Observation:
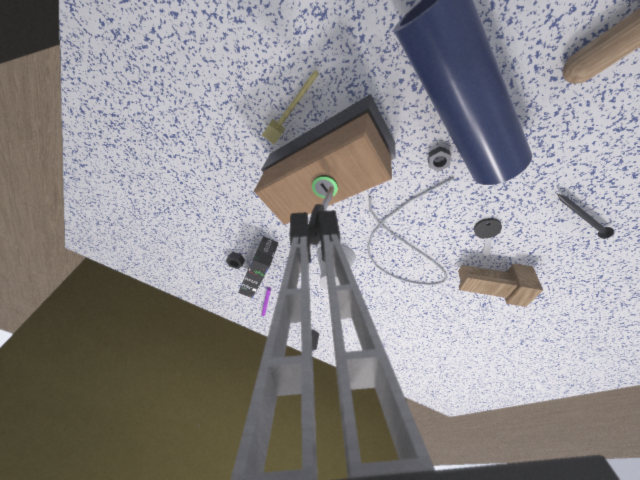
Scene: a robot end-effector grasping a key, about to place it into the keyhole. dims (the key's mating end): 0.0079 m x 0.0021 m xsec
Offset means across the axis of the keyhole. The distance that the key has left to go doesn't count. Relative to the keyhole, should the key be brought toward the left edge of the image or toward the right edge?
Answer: It should be brought toward the left edge.

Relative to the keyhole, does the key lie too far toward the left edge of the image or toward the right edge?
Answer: It lies too far toward the right edge.

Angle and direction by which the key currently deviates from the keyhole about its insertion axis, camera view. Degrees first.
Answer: 31° clockwise

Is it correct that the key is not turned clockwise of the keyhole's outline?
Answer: No

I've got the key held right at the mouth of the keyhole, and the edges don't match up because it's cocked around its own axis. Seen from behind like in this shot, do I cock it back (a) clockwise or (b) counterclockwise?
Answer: b

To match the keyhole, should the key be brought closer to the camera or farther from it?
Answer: Farther

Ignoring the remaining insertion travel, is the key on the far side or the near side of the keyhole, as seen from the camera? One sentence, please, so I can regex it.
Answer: It is on the near side.

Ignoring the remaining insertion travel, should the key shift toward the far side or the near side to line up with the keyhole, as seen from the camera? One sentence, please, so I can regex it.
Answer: It should shift toward the far side.

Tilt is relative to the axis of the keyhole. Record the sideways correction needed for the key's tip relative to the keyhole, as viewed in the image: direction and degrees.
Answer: Left, 7°

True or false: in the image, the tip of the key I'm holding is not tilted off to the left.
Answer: True

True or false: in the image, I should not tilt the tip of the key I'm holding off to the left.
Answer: False
